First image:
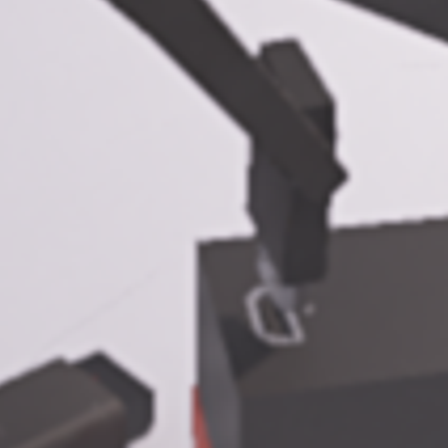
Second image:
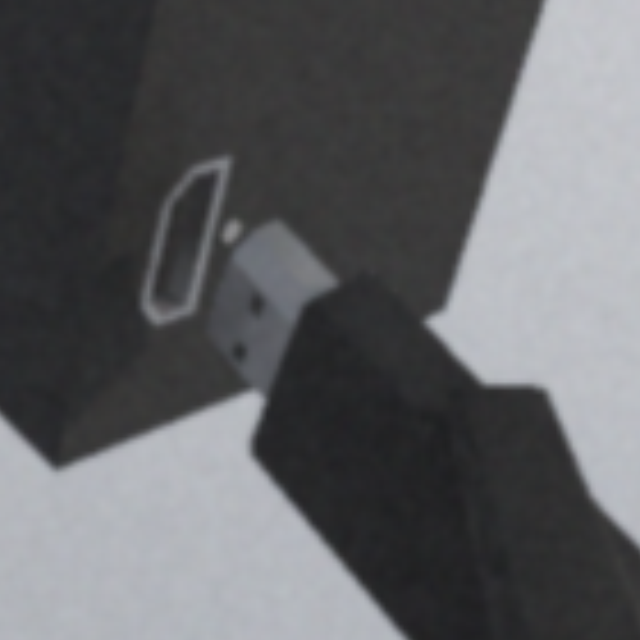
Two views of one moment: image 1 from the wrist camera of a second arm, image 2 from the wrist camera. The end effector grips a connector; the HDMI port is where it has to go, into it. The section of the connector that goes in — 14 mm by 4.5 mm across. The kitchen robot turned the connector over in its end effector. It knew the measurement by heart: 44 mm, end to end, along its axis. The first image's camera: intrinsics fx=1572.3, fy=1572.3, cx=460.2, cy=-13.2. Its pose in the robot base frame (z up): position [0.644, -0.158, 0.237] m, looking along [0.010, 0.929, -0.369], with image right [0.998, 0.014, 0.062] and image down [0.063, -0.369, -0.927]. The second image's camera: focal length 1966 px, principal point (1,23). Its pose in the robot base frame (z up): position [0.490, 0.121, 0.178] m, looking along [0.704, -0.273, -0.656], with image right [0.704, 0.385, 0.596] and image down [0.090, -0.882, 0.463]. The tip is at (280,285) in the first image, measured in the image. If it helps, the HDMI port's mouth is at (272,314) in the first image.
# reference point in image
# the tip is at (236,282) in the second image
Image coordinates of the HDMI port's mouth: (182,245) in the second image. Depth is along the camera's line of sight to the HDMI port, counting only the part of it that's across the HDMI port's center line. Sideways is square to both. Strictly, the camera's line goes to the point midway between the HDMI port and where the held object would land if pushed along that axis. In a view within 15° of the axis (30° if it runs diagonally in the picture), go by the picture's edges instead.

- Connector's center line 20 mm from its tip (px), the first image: (287,193)
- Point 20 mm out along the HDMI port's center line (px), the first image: (274,209)
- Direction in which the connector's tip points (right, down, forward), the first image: [-0.12, 0.84, 0.53]
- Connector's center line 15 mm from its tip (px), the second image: (355,415)
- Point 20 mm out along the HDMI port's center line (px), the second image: (351,383)
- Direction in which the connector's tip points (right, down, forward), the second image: [-0.56, -0.62, 0.55]
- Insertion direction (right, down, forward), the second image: [-0.60, -0.46, 0.66]
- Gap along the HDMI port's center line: 6 mm
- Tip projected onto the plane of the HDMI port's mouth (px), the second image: (191,245)
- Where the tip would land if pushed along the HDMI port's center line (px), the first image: (279,315)
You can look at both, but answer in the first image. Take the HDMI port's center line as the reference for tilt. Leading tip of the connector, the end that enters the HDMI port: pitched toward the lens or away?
Away
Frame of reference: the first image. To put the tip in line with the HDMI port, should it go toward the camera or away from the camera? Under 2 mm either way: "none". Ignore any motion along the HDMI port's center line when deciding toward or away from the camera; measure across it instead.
none
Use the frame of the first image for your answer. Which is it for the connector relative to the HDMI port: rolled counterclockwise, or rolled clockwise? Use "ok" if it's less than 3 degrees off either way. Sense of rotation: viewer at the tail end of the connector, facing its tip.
Counterclockwise
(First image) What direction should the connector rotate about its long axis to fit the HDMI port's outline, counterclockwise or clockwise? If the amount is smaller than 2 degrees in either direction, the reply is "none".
Clockwise
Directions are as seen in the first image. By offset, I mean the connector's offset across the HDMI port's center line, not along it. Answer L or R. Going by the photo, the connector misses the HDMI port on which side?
R
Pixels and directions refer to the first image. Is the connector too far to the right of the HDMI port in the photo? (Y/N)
Y
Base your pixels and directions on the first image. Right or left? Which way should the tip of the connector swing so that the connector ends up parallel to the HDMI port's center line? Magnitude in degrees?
Right, 2 degrees
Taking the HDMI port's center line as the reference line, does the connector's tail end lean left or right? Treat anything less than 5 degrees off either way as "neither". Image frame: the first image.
neither
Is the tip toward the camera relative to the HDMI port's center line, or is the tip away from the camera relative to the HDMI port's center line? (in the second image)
Away
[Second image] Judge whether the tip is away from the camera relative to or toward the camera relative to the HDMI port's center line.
Away
